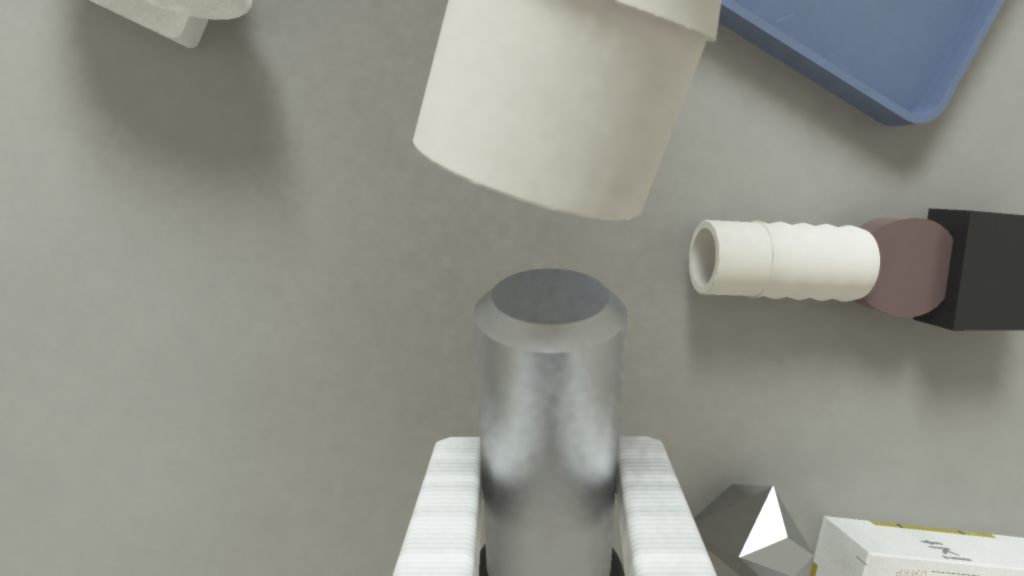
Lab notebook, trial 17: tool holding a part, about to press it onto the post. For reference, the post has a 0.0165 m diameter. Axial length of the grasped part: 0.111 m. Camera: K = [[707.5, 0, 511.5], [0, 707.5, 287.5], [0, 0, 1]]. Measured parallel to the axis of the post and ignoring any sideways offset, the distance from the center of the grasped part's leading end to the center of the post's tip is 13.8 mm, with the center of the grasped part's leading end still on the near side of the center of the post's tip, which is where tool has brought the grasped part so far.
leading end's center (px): (527, 175)
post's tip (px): (550, 294)
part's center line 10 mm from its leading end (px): (561, 70)
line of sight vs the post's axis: 61 deg
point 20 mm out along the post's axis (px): (551, 105)
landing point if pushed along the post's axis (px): (528, 301)
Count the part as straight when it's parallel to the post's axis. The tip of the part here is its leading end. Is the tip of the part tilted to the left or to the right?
The tip is tilted to the left.
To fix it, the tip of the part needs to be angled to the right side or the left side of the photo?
It needs to be angled to the right side.
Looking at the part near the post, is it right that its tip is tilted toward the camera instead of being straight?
Yes
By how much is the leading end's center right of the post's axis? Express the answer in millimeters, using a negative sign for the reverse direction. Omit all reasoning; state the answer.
-2.2
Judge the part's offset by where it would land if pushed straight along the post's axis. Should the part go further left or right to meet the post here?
right
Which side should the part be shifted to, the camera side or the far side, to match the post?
The far side, 1.5 mm.
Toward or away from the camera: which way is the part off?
Toward the camera
